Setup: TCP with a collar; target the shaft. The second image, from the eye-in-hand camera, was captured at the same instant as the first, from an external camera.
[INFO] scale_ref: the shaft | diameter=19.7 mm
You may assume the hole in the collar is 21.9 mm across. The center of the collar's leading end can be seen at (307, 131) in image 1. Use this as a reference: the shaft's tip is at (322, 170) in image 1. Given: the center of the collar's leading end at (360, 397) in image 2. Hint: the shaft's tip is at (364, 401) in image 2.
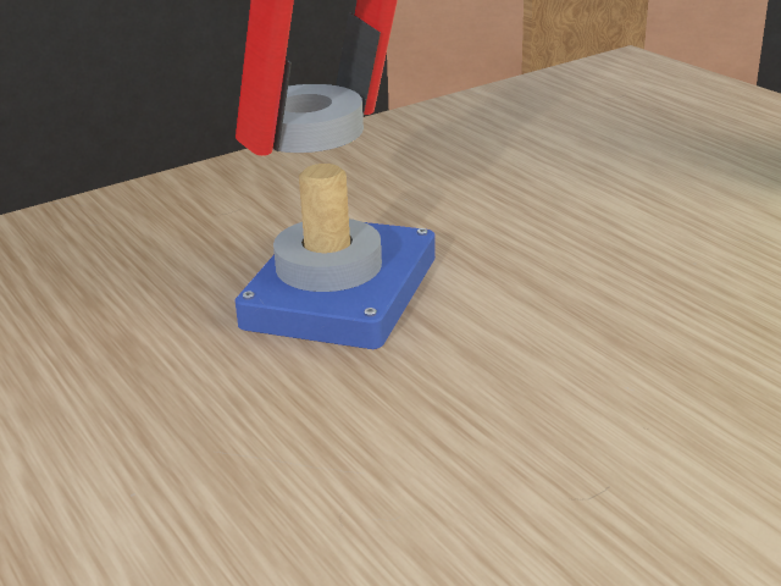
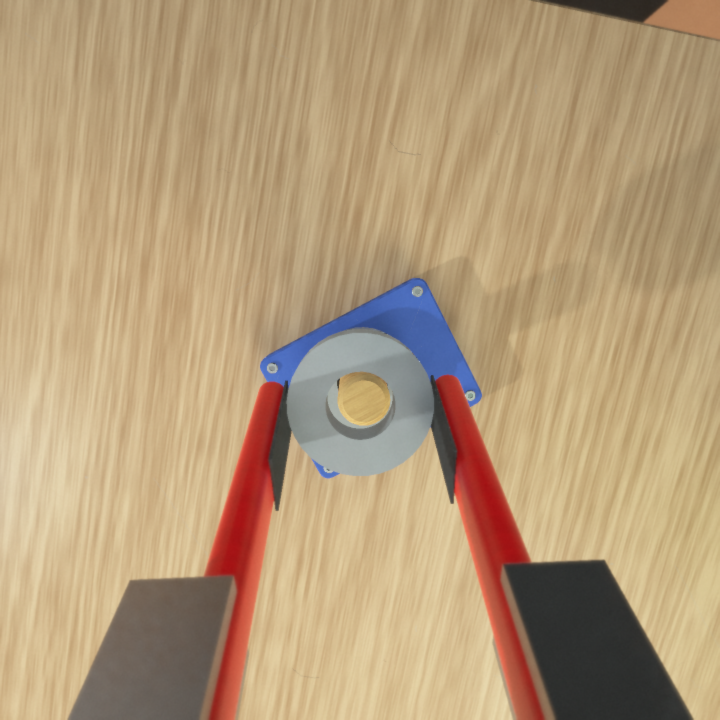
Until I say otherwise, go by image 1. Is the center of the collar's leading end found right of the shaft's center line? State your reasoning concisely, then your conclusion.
Leading end at (307, 131), shaft at (322, 170)
Gap along the axis ≈ 16.5 mm
Pushed straight on, it lands at (310, 168)
Its miss has a component of 11.7 px left
Scale that way ≈ 2.42 px/mm
Offset = 11.7 / 2.42 = 4.8 mm
So: no

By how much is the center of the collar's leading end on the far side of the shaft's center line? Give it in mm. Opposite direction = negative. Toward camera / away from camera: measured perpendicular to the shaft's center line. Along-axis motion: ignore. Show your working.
Image 1: leading end at (307, 131), shaft at (322, 170)
Image 2: leading end at (360, 397), shaft at (364, 401)
Let g be the gap along the axis, d the offset away from image 1's camera, and s the offset to the right in image 1
s ≈ -4.9 mm
In image 1 it looks 16.4 mm out along the axis: 0.92 g + 0.4 d = 16.4
In image 2 it looks -1.6 mm out along the axis: 0.24 g - 0.7 d + 0.67 s = -1.6
Solving: g = 16.4 mm, d = 3.2 mm
So: 3.2

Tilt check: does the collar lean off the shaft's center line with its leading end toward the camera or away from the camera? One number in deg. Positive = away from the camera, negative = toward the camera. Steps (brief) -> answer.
If it were straight, the collar would be seen about 69° from end-on
It's seen about 69° from end-on
Its tail end leans 69 - 69 = 0°
So: 0
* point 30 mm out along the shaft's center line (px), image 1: (317, 101)
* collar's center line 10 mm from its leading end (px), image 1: (305, 108)
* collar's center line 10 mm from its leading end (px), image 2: (360, 404)
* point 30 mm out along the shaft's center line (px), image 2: (366, 424)
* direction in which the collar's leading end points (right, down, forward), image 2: [-0.02, -0.16, 0.99]
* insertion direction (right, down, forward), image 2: [-0.02, -0.16, 0.99]
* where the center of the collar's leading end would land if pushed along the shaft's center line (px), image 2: (359, 386)
